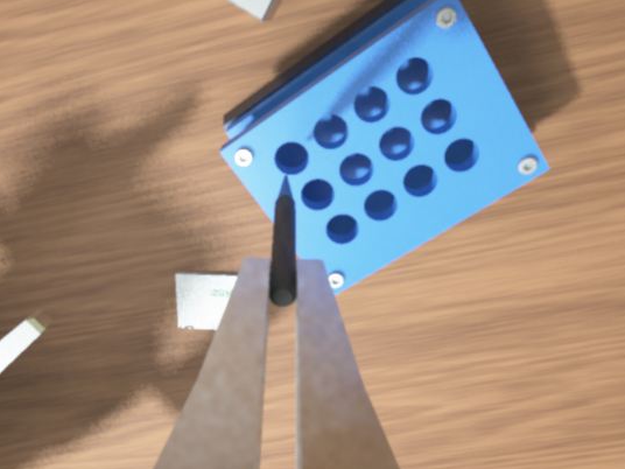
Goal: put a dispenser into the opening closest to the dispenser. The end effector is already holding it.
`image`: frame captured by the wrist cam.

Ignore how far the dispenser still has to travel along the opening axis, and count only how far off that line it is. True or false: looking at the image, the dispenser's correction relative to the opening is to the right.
True
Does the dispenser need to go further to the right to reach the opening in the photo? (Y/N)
Y
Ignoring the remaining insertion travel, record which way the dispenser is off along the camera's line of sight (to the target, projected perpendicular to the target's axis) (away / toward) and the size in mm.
Away, 1 mm
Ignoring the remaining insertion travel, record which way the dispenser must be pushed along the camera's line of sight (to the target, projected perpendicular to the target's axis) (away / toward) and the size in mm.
Toward, 1 mm
